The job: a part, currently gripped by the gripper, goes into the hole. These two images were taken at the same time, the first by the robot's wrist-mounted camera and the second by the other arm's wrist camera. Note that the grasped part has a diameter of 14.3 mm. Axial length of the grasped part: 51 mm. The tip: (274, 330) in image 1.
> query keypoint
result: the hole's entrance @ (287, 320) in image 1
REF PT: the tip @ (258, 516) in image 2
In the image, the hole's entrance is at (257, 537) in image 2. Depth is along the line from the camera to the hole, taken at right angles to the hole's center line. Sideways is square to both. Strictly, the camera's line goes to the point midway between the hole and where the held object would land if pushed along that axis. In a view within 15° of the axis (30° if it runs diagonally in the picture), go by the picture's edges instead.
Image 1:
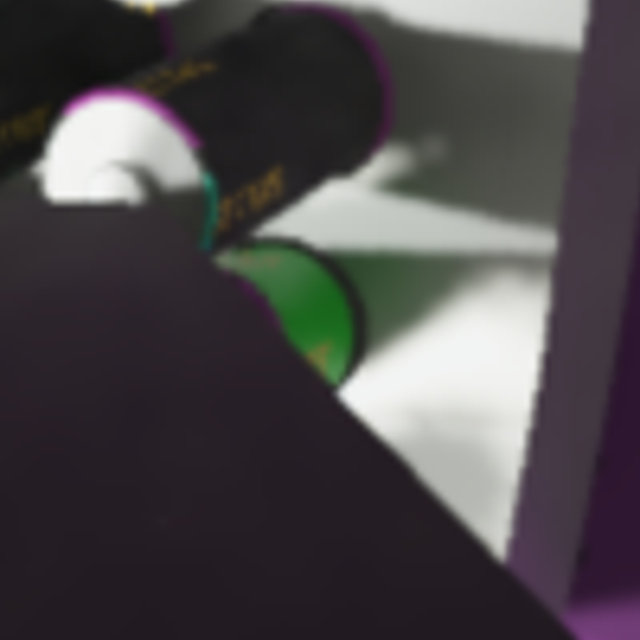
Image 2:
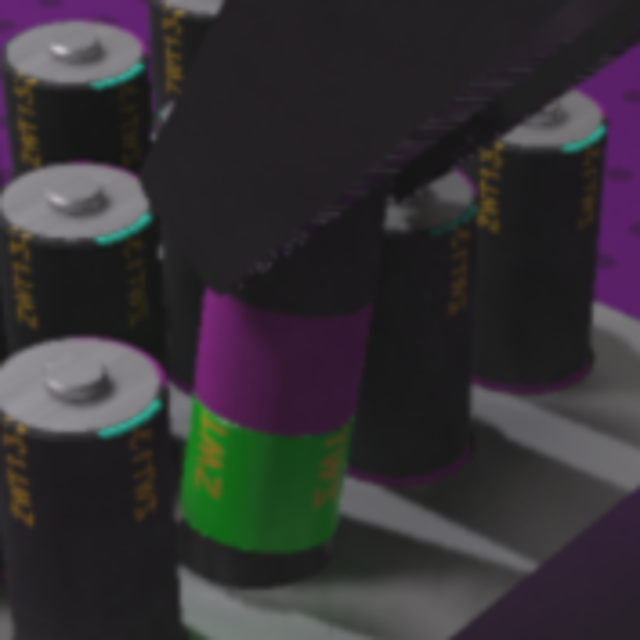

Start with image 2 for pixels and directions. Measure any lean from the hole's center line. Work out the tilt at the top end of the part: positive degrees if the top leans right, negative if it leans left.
+9°
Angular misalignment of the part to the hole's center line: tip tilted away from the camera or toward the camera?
toward
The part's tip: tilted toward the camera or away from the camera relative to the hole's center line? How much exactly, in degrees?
toward, 9°
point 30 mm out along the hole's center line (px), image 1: (87, 463)
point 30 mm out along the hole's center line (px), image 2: (248, 255)
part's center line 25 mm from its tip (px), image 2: (294, 264)
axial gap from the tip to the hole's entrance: 2.5 mm
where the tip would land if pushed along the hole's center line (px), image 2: (259, 537)
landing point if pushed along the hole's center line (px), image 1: (289, 320)
